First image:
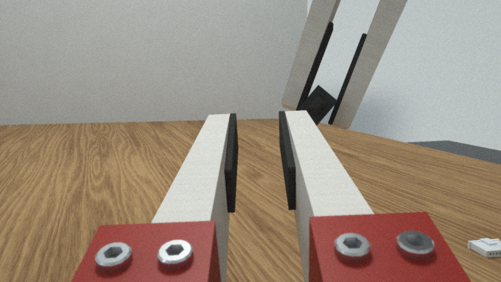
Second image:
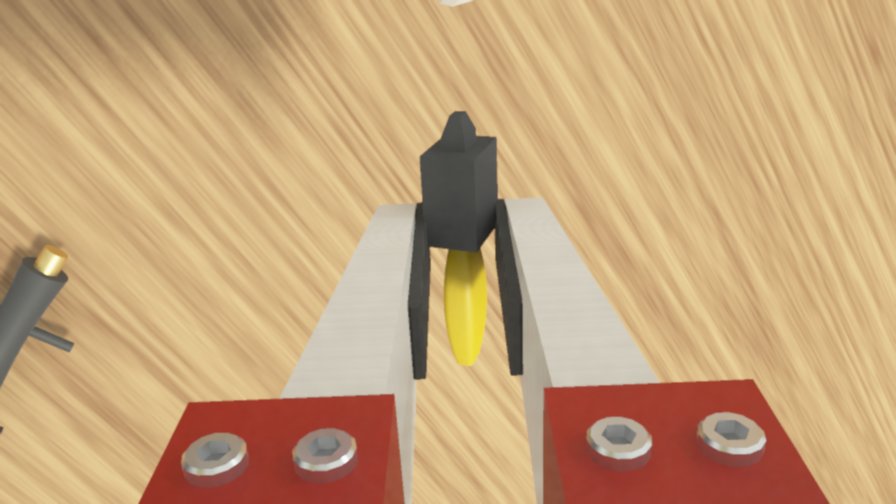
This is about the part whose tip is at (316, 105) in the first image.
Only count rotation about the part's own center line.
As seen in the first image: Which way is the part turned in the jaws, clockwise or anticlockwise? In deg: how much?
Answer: clockwise, 19.8°
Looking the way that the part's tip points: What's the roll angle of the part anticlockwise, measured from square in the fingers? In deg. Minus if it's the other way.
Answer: +19.8
